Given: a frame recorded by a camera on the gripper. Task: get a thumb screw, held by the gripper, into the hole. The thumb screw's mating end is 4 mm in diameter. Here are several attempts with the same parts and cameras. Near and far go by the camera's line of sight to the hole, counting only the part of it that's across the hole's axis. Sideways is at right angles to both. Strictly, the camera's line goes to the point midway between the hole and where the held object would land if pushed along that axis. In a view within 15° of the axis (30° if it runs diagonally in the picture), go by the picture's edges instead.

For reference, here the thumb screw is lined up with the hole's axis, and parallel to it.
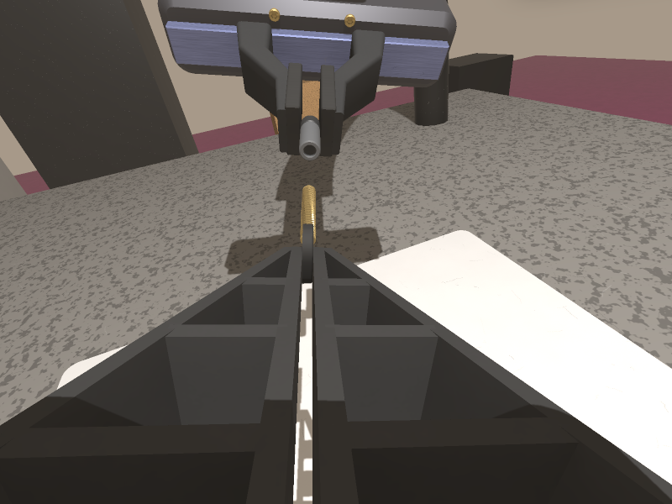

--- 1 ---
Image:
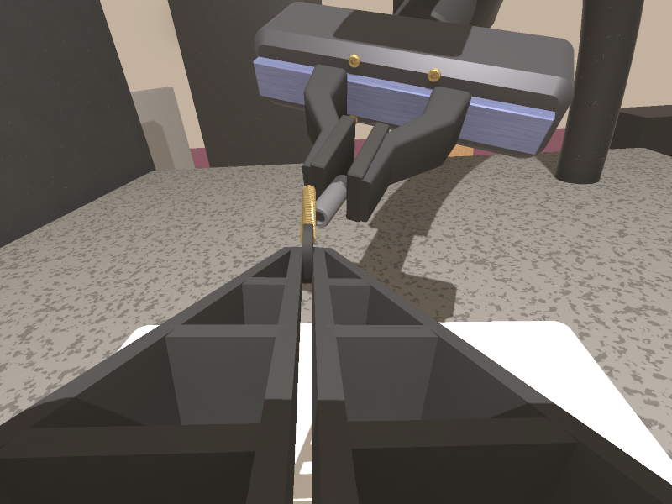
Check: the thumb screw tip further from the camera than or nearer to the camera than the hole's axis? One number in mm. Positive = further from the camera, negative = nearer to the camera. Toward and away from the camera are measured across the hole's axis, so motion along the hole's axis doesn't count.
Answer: -6.6
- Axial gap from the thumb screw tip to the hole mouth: 0.9 mm

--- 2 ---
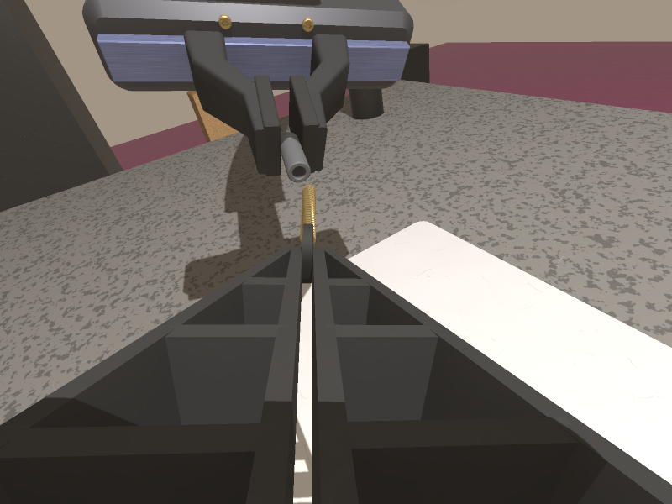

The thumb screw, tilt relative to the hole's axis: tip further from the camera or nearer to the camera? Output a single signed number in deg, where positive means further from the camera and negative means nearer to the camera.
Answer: 3.5

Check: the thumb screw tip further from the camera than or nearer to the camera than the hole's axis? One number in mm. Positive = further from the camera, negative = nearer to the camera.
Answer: -0.4
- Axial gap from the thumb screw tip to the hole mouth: 11.7 mm

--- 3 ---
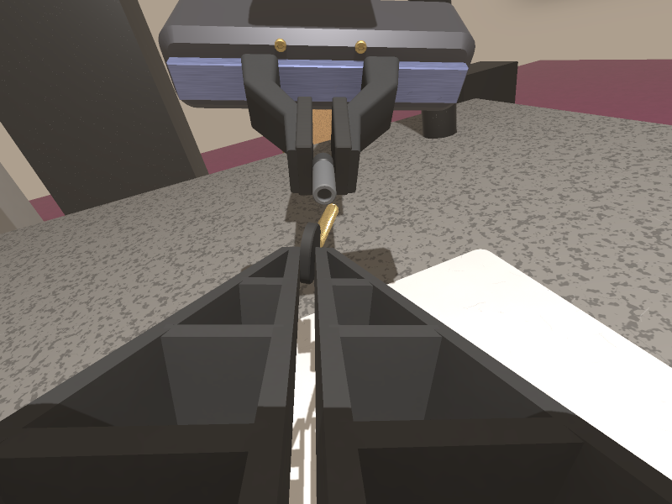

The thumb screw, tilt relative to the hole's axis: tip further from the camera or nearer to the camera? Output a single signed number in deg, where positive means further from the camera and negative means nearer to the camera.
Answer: 11.5

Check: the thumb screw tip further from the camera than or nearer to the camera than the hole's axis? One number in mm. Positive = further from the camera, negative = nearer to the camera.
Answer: 1.8
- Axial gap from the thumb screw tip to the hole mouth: 5.5 mm

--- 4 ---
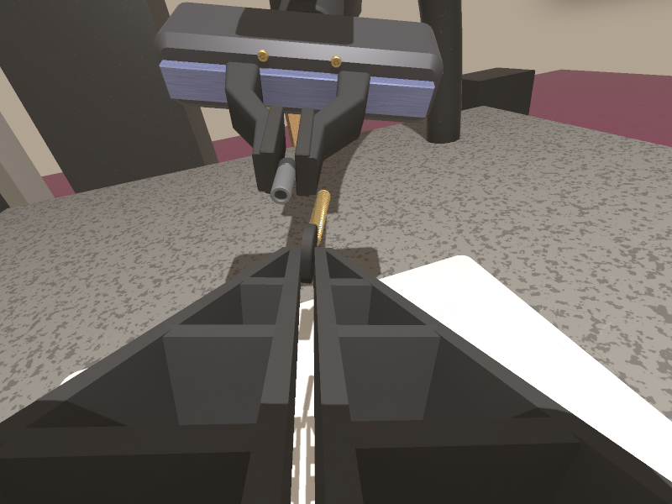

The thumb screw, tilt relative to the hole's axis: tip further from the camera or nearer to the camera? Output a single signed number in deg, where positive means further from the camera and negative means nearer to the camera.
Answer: 0.8

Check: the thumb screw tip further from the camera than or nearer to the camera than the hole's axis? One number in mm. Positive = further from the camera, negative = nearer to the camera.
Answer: -14.3
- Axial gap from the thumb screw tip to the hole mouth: 17.1 mm

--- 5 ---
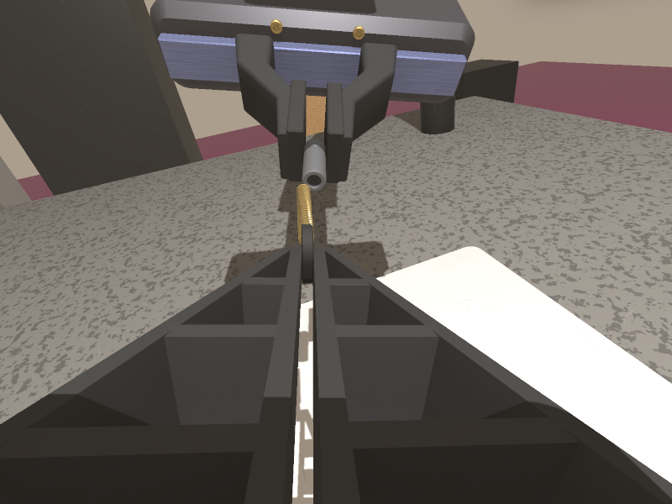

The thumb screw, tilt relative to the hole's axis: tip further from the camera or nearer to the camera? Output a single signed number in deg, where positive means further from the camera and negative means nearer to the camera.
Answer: -1.5

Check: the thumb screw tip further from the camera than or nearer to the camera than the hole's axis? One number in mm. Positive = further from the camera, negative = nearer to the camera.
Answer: -0.8
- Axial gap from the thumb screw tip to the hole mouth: 6.0 mm

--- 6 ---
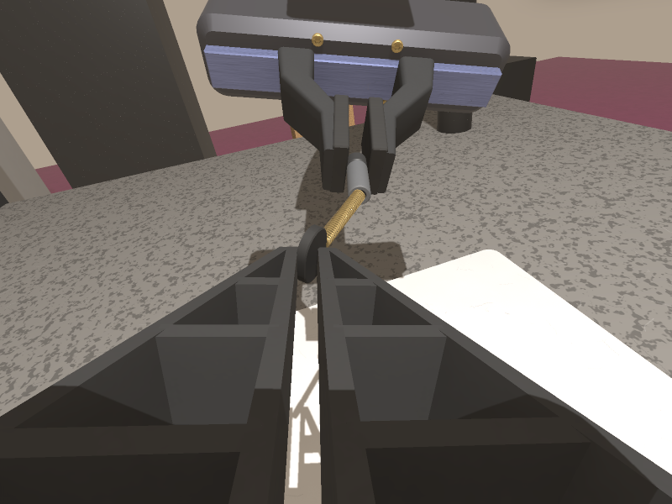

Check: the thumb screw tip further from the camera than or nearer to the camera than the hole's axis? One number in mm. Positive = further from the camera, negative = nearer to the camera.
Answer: -7.2
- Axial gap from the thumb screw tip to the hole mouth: 10.3 mm

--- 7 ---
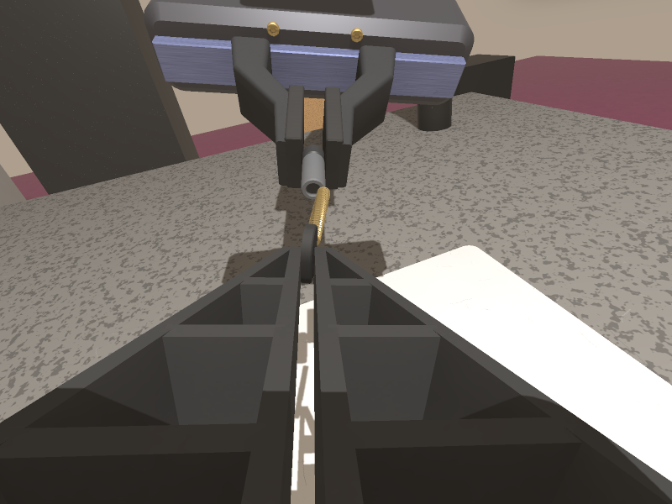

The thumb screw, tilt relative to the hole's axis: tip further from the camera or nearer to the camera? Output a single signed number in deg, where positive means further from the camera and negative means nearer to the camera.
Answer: 0.8

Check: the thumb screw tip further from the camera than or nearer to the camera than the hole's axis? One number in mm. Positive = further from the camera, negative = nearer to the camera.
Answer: -1.2
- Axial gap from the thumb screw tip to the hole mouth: 3.2 mm
